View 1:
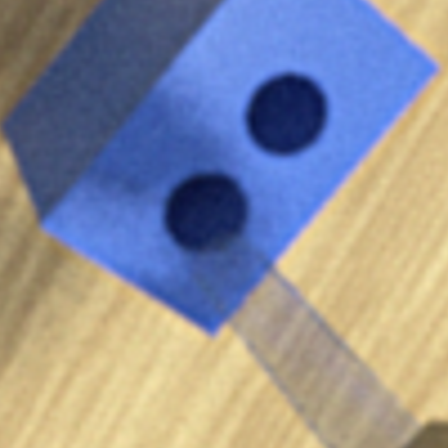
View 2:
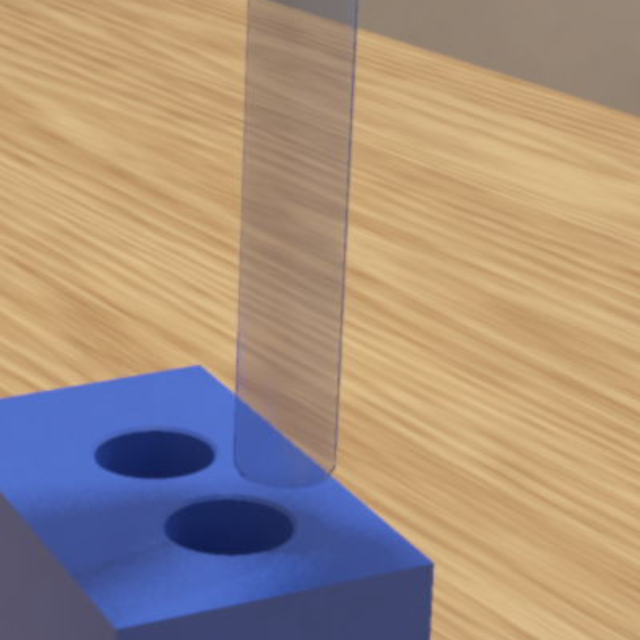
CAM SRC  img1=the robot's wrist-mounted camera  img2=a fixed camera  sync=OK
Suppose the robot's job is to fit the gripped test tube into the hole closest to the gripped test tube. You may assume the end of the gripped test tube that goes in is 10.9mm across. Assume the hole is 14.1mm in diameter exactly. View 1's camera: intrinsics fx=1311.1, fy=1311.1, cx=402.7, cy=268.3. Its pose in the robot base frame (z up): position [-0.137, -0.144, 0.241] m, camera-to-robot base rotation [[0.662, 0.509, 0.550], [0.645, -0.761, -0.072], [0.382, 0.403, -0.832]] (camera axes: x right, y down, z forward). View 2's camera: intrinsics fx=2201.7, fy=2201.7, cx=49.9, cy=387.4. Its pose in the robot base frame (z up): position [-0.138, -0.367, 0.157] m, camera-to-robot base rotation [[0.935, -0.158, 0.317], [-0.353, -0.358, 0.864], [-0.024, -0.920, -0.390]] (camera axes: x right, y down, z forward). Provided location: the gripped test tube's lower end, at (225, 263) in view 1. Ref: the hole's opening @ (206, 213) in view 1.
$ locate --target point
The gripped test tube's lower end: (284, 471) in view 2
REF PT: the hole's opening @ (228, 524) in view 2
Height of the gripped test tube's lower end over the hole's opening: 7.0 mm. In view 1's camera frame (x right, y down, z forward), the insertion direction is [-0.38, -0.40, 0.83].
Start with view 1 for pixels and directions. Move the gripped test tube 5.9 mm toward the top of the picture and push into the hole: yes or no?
No. Tilt the gripped test tube's back end 3° left, pivoting on its tip. Then make that move, and slide it straight in.

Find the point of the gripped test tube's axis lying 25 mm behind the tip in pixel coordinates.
(282, 330)

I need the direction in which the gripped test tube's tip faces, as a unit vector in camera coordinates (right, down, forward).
[-0.44, -0.39, 0.81]

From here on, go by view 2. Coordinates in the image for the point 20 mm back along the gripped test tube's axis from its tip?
(291, 291)

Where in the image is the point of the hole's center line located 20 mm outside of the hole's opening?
(230, 353)

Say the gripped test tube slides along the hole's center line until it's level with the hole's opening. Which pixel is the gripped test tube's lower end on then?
(283, 530)

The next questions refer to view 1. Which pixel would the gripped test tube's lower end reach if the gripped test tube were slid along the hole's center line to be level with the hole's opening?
(213, 246)

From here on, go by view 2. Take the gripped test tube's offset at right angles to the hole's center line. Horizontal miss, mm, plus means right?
5.9 mm
